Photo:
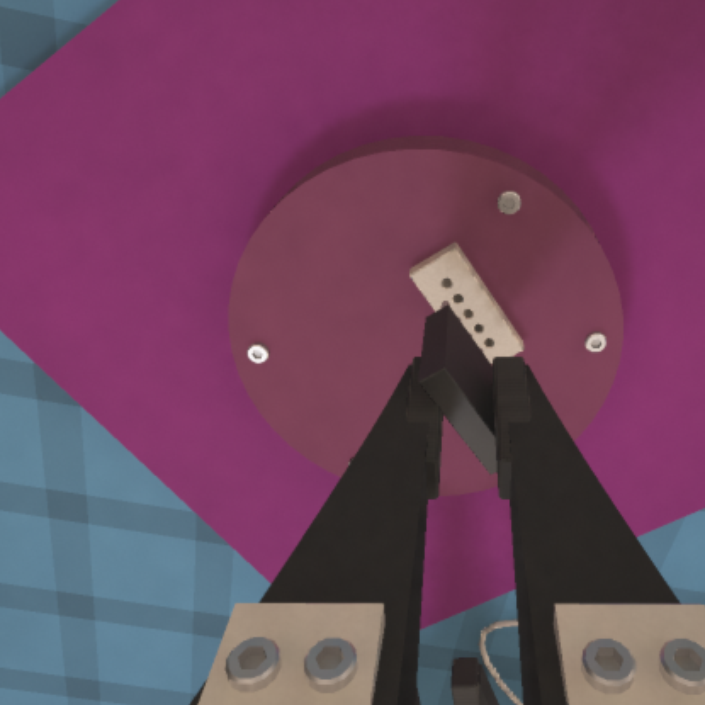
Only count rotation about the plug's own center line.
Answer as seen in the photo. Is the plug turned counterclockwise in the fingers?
yes
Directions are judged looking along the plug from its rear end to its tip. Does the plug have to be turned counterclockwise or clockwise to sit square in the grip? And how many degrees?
32° clockwise
